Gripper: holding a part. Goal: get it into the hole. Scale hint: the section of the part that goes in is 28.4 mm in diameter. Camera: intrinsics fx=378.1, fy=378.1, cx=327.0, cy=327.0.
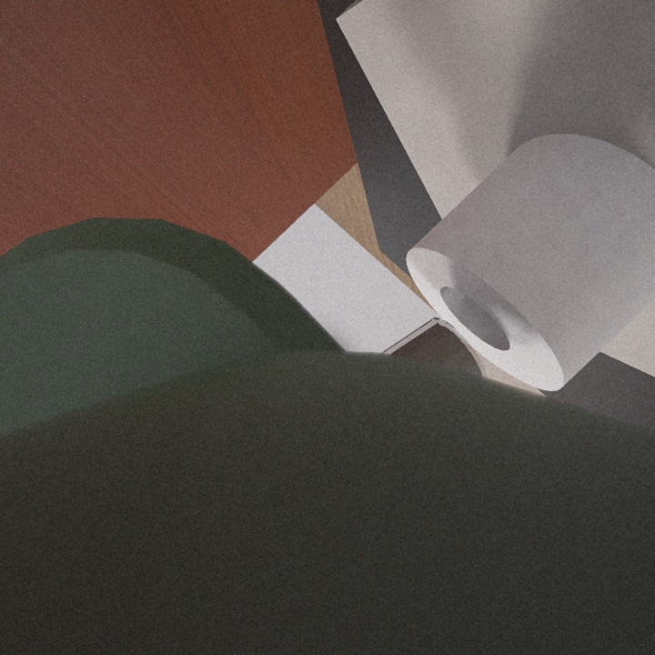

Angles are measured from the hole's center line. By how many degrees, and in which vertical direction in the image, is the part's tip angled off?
10° down
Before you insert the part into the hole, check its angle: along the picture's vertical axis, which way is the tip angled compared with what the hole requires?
Down
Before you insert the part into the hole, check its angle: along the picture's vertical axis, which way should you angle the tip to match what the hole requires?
Up
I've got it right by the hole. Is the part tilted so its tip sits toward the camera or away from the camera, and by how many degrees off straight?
Tip away from the camera, 3°
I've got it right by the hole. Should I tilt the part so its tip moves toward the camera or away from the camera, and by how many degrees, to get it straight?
Tip toward the camera, 3°
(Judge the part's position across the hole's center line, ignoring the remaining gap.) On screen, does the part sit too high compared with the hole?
No
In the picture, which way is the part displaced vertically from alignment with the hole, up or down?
Down
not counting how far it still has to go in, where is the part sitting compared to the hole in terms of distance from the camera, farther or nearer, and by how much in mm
nearer, 2.9 mm
